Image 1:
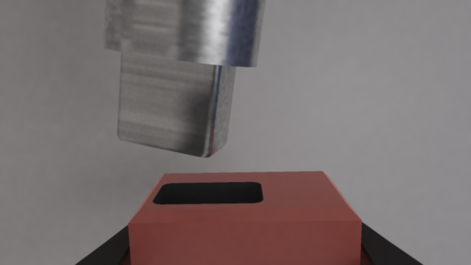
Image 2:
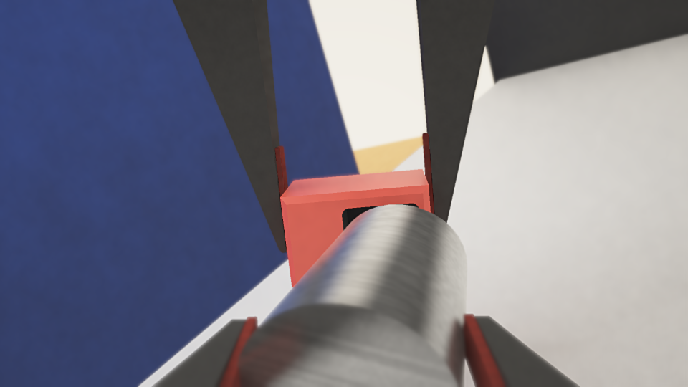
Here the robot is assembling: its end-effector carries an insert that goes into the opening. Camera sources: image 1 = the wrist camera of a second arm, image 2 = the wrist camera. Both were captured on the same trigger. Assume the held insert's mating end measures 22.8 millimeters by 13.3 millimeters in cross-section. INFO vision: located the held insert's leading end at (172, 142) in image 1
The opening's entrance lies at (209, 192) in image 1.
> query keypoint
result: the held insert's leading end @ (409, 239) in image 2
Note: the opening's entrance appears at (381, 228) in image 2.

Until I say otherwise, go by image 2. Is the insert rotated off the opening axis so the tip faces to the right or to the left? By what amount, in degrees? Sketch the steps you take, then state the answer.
Tip at (409, 239)
50 mm back along its center line: (384, 300)
If it were straight, that would be at (420, 310)
The difference has a component of 34.6 px to the left
At about 4.73 px/mm, that's 34.6 / 4.73 = 7.3 mm
Its tail end leans asin(7.3 / 50) = 8° that way, so its tip points to the right
Answer: right, 8°
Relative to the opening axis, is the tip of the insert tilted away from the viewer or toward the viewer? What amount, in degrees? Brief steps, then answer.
Tip at (409, 239)
50 mm back along its center line: (384, 300)
If it were straight, that would be at (420, 310)
The difference has a component of 10.1 px toward the viewer
At about 4.4 px/mm, that's 10.1 / 4.4 = 2.3 mm
Its tail end leans asin(2.3 / 50) = 3° that way, so its tip points away from the viewer
Answer: away, 3°
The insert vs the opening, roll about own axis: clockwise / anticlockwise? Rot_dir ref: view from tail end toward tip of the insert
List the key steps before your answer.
Across its tip, its midline runs from (374, 232) to (445, 247)
Matched to the opening, that would run from (373, 241) to (446, 238)
So it's rolled about 15° clockwise
Answer: clockwise
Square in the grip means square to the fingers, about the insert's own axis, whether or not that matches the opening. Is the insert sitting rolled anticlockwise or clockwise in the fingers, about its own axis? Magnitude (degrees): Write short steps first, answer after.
Across its tip, its midline runs from (374, 232) to (445, 247)
Square in the fingers, that would run from (373, 238) to (446, 241)
So it's rolled about 11° clockwise
Answer: clockwise, 11°
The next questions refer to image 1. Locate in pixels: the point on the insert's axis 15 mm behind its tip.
(178, 77)
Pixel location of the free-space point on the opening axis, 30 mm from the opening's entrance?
(205, 62)
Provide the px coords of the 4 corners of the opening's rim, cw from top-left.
(163, 183), (260, 181), (264, 203), (150, 204)
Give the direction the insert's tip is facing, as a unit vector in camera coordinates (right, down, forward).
[-0.12, 0.97, 0.23]
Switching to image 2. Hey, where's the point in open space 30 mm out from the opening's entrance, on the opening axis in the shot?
(381, 260)
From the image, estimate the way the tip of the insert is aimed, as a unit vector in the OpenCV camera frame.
[0.22, -0.18, 0.96]
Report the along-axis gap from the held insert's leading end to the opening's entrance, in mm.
11.9 mm
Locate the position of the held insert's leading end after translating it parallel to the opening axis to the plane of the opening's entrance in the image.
(407, 228)
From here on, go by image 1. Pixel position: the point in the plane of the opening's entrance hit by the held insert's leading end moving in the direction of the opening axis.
(175, 191)
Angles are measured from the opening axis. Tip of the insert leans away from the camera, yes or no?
Yes
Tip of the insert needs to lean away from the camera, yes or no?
No
